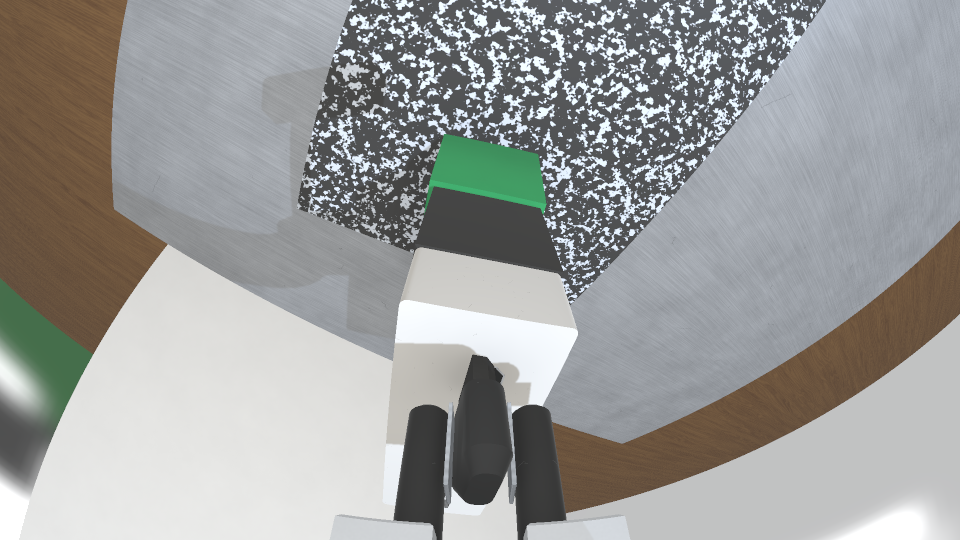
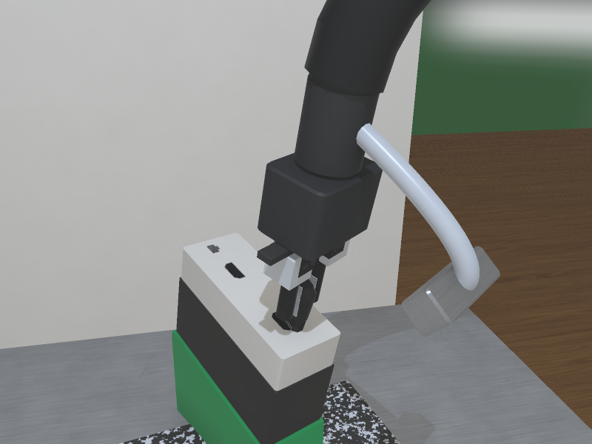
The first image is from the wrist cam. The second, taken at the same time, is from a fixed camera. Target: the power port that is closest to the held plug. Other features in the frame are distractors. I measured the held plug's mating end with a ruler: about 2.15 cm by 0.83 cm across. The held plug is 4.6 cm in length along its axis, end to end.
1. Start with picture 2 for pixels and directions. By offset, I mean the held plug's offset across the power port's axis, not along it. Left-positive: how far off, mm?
-6.8 mm

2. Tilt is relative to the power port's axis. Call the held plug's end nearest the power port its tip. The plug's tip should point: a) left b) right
b

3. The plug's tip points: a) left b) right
a

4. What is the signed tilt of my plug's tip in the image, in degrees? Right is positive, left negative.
-5.2°

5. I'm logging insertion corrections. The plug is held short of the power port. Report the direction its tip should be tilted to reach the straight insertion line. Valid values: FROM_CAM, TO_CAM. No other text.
TO_CAM

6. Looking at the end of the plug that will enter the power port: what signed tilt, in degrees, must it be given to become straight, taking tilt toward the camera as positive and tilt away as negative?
6.0°

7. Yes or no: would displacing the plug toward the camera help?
No
